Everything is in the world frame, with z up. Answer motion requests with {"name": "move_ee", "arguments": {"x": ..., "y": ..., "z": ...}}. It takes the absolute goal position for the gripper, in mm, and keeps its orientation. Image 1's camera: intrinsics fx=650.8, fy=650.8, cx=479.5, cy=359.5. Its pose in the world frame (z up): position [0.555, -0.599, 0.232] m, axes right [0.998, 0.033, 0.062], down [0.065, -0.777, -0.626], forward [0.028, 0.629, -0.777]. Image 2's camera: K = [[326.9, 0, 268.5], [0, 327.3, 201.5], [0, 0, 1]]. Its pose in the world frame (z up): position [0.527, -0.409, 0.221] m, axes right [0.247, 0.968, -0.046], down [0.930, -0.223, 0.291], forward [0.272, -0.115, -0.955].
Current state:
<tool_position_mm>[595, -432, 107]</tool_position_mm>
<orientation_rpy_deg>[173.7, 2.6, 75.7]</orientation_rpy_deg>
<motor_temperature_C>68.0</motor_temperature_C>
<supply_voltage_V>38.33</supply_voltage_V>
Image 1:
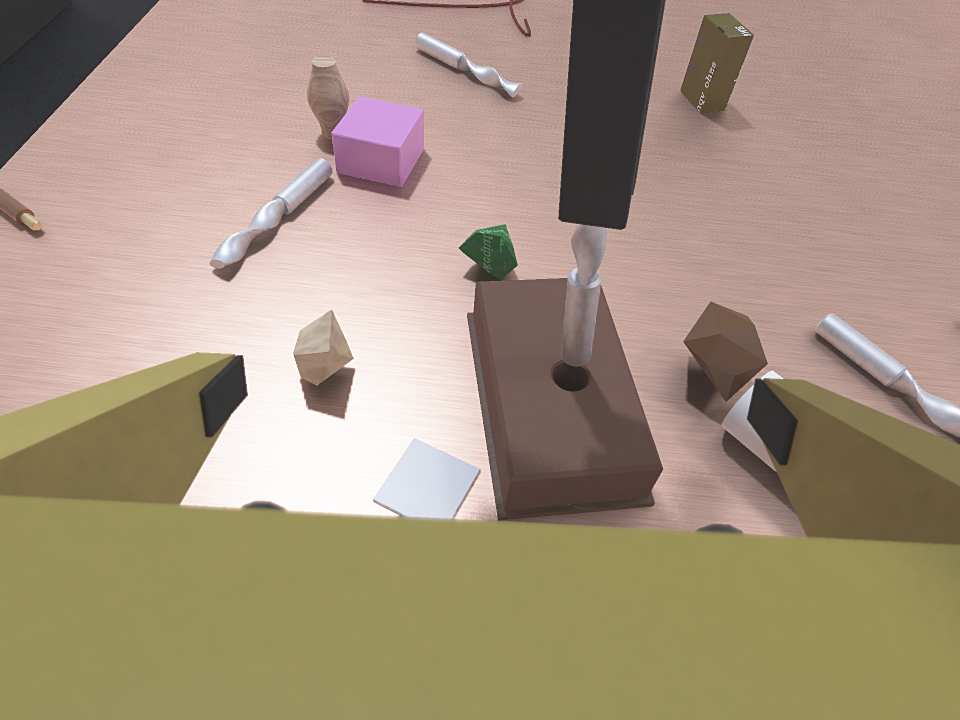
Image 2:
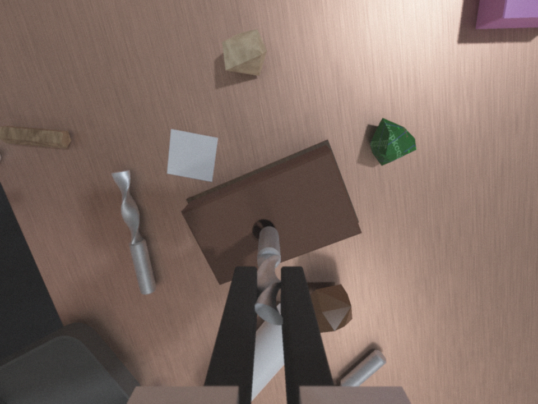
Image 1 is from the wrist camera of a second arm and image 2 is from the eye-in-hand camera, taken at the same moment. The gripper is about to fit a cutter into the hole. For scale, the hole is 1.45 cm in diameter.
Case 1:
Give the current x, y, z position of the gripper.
[595, -432, 107]
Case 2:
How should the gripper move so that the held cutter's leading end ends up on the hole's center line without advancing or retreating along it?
{"name": "move_ee", "arguments": {"x": 594, "y": -436, "z": 107}}
